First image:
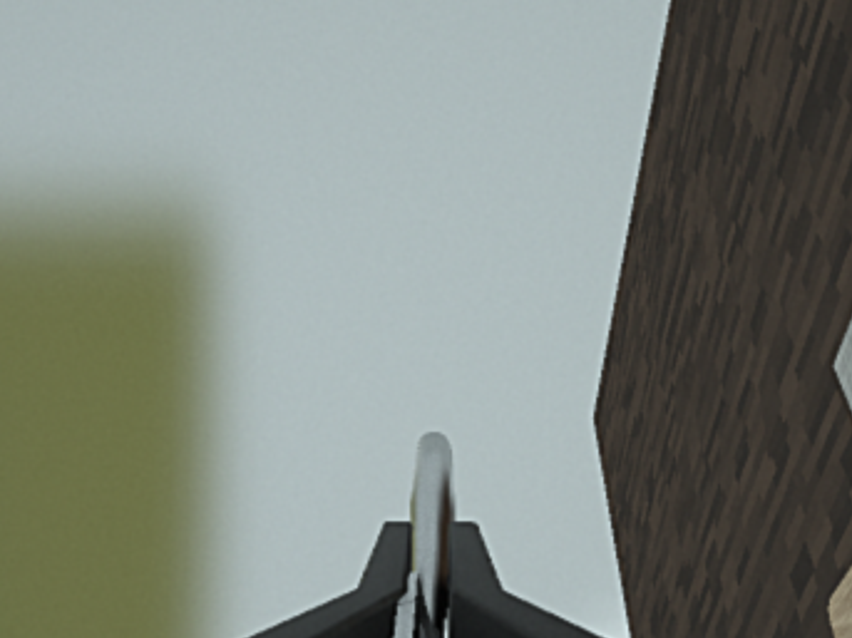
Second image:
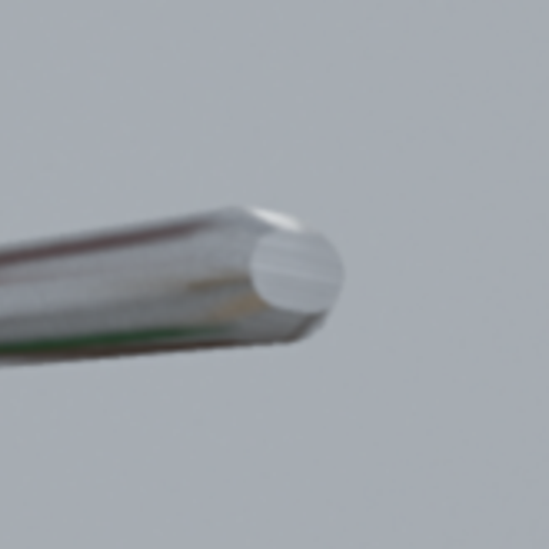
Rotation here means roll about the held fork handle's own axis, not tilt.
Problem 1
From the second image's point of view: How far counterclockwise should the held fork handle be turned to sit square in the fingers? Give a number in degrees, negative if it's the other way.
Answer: 15

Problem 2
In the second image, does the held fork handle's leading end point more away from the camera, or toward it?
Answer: Toward

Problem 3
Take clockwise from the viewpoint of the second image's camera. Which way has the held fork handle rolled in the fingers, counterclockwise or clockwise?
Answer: Clockwise

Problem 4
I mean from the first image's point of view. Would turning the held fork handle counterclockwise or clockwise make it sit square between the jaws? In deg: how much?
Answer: Clockwise, 15°

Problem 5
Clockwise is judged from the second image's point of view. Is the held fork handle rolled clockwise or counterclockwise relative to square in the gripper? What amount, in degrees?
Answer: Clockwise, 15°
